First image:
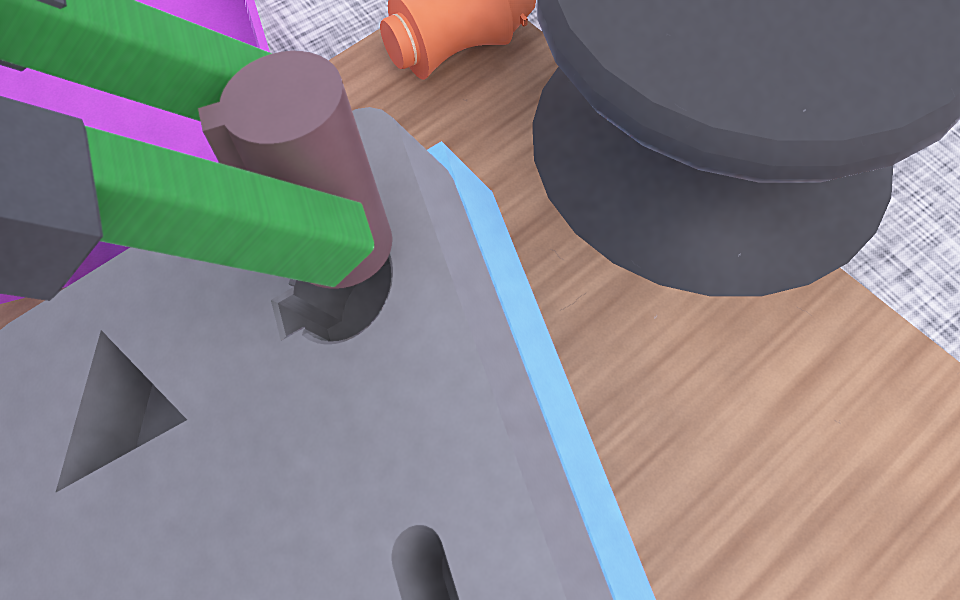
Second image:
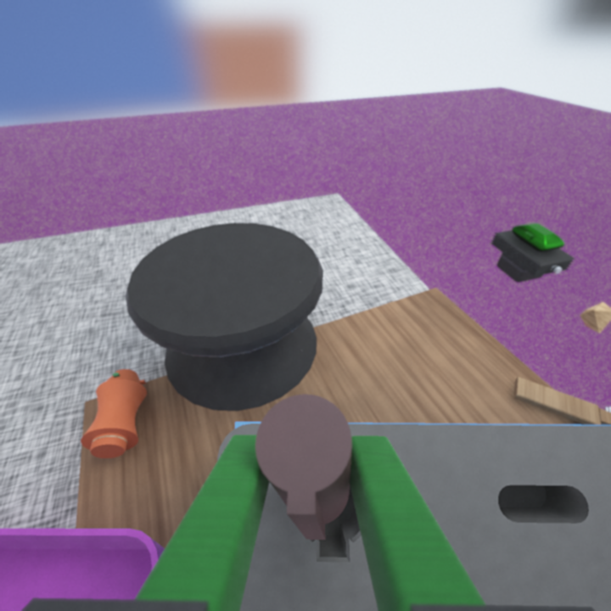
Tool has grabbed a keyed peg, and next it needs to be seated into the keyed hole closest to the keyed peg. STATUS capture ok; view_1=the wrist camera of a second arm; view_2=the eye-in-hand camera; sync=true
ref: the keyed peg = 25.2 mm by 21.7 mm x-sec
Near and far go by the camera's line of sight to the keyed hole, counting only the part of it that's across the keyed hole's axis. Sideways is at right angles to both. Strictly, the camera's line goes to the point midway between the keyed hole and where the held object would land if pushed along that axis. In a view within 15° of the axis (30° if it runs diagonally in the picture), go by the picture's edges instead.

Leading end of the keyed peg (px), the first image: (341, 245)
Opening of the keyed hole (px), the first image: (338, 284)
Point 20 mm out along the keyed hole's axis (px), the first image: (282, 250)
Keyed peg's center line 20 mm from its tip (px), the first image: (317, 185)
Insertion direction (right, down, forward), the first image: [0.43, 0.32, 0.84]
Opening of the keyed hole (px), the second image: (332, 501)
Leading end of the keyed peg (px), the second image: (316, 486)
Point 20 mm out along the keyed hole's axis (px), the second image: (336, 517)
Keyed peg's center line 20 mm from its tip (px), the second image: (311, 469)
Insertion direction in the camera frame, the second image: [0.01, 0.34, 0.94]
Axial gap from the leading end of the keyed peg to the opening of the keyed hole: 4 mm
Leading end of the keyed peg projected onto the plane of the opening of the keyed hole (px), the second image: (315, 483)
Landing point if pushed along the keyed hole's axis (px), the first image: (352, 252)
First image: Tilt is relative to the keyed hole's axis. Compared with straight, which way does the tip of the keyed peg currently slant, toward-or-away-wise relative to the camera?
Away from the camera
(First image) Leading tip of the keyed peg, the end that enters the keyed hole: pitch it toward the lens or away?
Toward the lens
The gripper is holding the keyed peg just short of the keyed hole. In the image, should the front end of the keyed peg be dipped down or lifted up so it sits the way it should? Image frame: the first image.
up
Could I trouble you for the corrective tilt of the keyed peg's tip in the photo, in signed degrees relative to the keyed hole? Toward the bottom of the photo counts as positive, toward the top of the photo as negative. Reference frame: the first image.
-20°
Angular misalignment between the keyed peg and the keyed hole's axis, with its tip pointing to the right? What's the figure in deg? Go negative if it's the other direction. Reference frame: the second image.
+5
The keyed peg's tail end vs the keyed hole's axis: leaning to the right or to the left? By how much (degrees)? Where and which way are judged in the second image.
5 deg left
